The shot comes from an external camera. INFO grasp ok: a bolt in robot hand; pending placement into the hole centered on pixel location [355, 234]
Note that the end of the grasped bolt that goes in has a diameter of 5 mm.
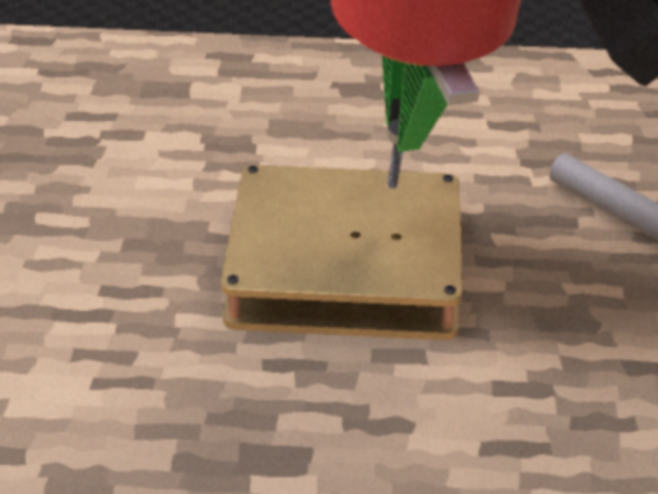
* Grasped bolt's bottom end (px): (392, 185)
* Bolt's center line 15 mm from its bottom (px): (396, 160)
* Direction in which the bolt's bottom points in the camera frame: [-0.09, 0.67, 0.74]
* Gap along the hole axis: 25.4 mm
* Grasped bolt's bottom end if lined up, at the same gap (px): (356, 190)
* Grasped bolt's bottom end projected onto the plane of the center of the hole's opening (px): (389, 229)
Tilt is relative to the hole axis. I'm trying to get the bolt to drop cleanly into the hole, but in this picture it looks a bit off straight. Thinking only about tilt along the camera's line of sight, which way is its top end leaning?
Toward the camera
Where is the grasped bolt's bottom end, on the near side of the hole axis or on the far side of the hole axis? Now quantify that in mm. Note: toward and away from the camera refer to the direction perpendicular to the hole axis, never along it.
4.8 mm to the far side
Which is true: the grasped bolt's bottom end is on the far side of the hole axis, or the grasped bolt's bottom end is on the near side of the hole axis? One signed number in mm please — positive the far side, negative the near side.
4.8
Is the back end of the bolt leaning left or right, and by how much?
Right, 4.3°
